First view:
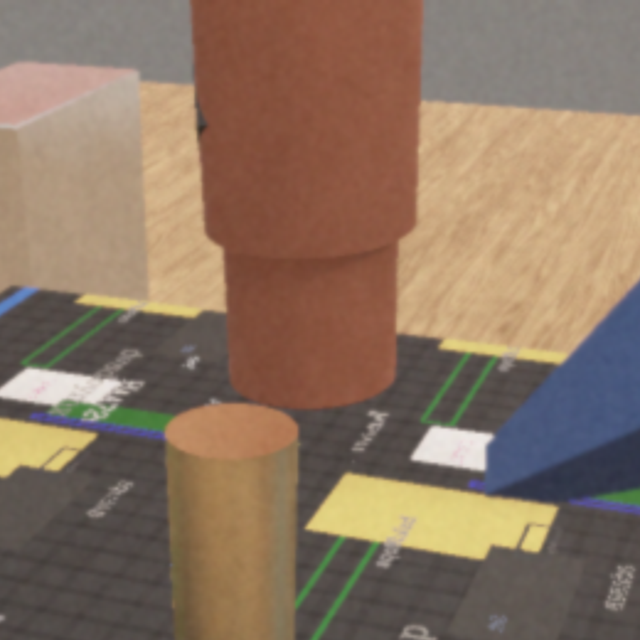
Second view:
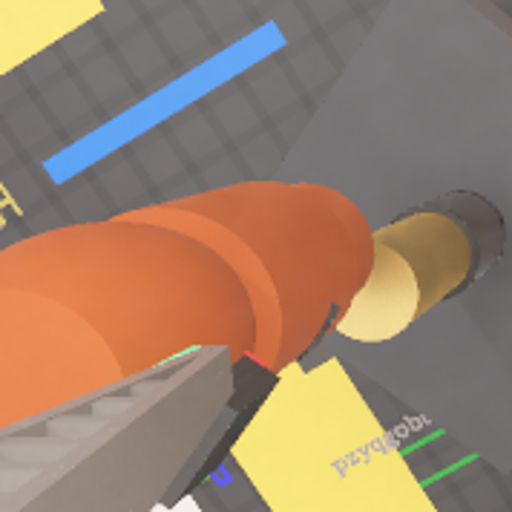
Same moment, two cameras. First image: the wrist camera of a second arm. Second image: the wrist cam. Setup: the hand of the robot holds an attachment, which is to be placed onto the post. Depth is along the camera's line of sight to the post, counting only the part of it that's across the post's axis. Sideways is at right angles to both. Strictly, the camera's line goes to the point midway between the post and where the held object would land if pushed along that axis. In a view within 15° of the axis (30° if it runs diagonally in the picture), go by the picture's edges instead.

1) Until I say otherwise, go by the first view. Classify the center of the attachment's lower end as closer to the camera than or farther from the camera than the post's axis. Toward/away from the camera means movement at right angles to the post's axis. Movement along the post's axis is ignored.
Closer
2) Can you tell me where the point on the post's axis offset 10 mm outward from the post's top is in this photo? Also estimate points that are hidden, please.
(231, 373)
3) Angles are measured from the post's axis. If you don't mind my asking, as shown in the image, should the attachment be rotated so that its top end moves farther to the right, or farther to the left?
Its top end should move 2° farther to the right.
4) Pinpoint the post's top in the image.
(231, 430)
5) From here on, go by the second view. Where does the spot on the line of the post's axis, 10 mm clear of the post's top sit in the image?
(353, 299)
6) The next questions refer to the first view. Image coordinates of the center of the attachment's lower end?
(312, 375)
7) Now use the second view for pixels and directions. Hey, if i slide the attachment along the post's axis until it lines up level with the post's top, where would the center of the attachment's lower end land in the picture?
(327, 240)
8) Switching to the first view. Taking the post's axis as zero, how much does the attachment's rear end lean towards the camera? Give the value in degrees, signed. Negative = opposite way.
1
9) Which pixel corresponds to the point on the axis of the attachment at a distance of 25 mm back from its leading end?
(309, 217)
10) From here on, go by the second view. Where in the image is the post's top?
(367, 291)
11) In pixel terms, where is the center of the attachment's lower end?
(310, 247)
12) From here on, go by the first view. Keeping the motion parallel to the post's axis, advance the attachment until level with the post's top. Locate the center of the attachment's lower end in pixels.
(310, 438)
